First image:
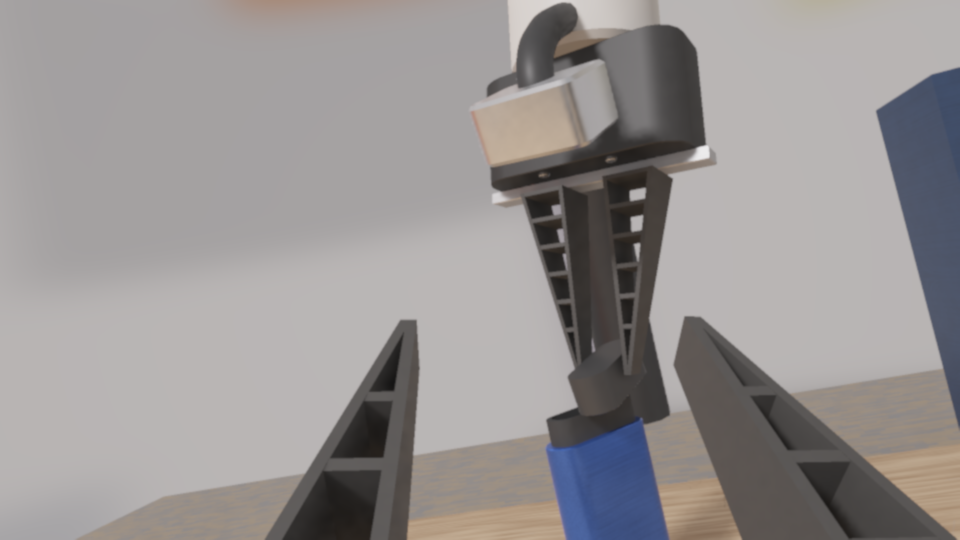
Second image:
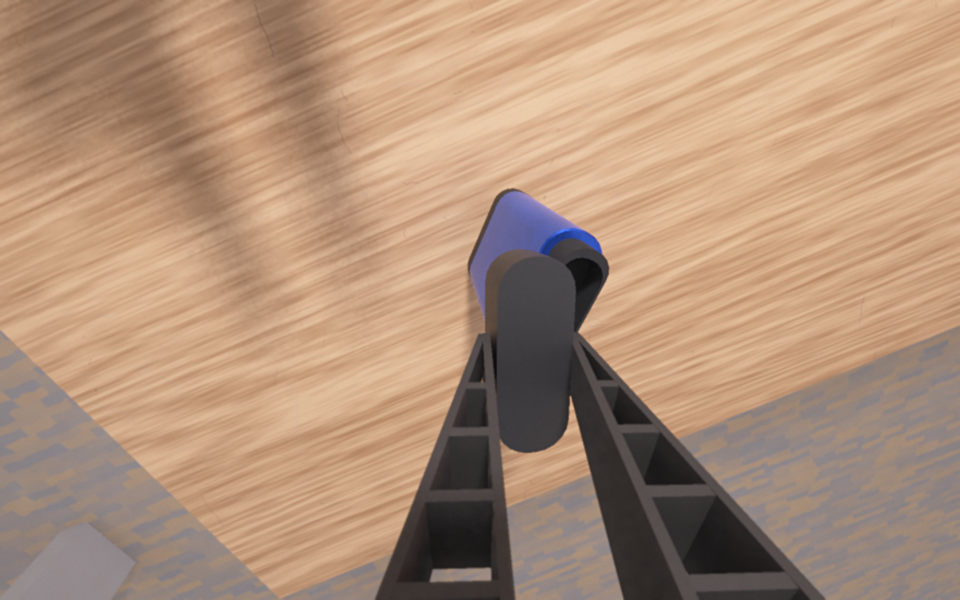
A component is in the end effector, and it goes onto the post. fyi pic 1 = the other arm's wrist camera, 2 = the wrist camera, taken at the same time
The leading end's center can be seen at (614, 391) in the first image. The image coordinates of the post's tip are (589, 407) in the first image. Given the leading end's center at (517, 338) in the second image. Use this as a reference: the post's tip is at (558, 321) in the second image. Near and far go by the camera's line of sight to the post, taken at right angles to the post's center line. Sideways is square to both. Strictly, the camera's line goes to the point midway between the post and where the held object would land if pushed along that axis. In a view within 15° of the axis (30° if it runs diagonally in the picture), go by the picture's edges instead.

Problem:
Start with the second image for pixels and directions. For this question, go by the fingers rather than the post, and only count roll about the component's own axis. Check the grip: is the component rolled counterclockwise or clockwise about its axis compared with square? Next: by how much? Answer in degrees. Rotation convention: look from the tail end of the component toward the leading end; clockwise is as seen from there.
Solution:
0°
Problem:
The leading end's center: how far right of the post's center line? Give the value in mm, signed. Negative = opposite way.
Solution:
-12.8
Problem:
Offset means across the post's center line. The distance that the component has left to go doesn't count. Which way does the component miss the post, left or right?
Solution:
left
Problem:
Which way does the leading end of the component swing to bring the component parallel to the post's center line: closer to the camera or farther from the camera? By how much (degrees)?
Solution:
7° closer
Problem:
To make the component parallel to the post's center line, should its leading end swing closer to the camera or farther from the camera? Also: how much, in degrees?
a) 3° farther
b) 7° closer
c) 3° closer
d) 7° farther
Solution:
b
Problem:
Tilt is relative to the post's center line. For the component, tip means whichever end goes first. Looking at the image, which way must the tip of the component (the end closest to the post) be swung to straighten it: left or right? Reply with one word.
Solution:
right
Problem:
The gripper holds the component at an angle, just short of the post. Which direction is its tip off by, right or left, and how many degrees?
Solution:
Left, 7 degrees
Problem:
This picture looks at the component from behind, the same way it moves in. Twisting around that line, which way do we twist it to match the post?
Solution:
Clockwise.
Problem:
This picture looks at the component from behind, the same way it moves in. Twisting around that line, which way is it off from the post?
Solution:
Counterclockwise.
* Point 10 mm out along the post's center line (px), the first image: (584, 386)
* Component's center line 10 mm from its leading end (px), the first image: (607, 371)
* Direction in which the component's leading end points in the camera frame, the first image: [0.33, 0.94, 0.05]
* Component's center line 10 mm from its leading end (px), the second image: (527, 350)
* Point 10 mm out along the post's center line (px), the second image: (568, 336)
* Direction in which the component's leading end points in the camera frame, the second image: [-0.16, -0.22, 0.96]
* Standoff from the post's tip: 5.6 mm
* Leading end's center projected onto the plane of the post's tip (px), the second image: (513, 329)
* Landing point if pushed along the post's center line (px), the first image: (617, 403)
